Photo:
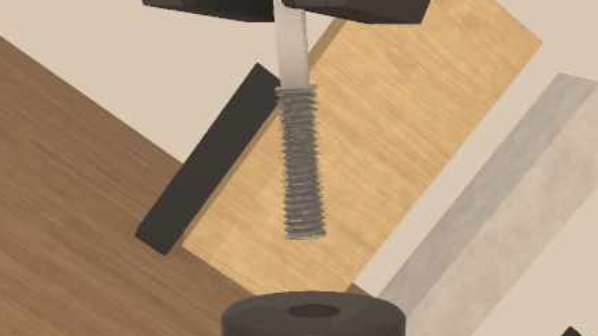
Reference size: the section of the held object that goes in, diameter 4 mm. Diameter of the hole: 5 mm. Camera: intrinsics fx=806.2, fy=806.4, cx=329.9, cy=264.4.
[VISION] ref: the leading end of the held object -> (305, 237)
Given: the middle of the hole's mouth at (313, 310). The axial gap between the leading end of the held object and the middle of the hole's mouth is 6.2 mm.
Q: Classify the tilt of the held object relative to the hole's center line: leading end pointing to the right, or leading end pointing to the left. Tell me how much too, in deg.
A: right, 4°
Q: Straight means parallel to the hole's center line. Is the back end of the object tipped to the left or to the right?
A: left
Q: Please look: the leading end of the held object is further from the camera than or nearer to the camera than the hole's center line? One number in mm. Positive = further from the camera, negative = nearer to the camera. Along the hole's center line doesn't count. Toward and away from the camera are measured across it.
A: 3.0
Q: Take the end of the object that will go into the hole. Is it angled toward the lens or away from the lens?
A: Toward the lens
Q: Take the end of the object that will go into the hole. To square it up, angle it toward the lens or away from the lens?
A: Away from the lens
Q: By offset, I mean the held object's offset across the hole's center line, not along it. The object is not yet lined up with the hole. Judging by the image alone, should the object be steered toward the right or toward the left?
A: Toward the right
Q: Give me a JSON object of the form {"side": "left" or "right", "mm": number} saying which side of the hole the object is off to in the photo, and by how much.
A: {"side": "left", "mm": 0.8}
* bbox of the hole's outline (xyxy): [286, 304, 341, 317]
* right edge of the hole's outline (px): (341, 310)
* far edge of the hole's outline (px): (313, 303)
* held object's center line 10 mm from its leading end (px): (298, 126)
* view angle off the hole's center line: 76°
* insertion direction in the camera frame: [-0.01, 0.98, 0.19]
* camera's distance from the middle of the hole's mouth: 7.2 cm
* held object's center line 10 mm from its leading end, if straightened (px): (306, 126)
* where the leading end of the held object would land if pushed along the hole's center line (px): (305, 302)
